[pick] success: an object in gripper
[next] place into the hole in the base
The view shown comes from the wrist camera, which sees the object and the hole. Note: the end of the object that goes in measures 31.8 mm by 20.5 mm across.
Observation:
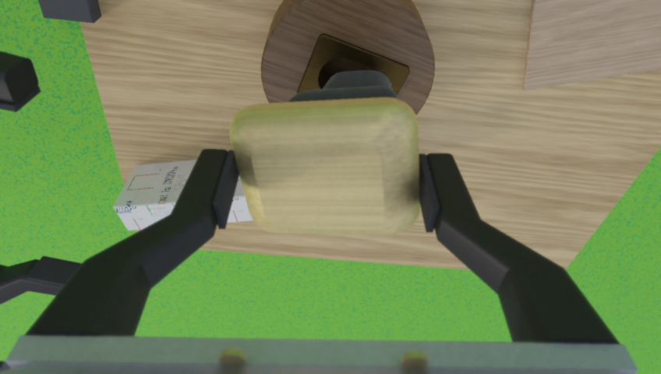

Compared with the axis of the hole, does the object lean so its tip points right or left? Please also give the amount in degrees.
10° right

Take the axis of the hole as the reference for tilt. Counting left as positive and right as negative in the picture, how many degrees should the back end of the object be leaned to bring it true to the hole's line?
-10°
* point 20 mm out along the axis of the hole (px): [353, 105]
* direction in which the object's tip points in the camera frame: [0.19, -0.50, 0.85]
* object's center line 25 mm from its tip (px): [350, 110]

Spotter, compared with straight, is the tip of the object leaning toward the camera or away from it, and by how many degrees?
Away from the camera, 12°

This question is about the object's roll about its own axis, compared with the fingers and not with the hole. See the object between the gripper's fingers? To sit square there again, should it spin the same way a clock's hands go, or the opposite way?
It should spin the same way as a clock's hands, by 8°.

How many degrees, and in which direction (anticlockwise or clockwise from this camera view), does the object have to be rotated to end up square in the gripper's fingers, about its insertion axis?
8°, clockwise
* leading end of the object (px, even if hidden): [358, 91]
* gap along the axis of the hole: 8.6 mm
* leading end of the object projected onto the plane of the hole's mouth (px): [357, 82]
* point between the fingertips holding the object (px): [327, 163]
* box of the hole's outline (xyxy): [318, 57, 386, 107]
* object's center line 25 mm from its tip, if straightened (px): [361, 121]

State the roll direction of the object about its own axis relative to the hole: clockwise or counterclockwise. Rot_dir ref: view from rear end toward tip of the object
counterclockwise

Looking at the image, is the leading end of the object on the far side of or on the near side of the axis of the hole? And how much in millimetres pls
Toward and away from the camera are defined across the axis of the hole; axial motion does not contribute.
0.5 mm to the near side
